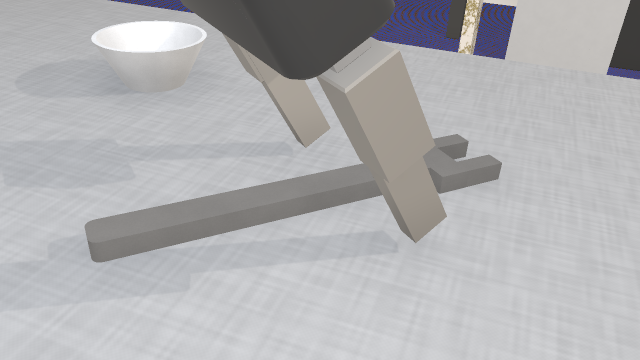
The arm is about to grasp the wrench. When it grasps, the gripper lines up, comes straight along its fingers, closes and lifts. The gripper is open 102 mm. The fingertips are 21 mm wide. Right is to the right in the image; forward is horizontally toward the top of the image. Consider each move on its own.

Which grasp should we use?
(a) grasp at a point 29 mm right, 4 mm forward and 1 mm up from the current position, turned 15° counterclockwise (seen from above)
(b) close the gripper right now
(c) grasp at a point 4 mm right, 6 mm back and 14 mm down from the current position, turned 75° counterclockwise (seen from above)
(b)

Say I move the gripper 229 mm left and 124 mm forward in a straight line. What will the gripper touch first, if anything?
The wrench

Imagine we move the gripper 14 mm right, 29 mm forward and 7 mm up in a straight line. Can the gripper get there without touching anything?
Yes

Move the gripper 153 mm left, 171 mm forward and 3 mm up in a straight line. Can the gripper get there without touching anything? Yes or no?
No
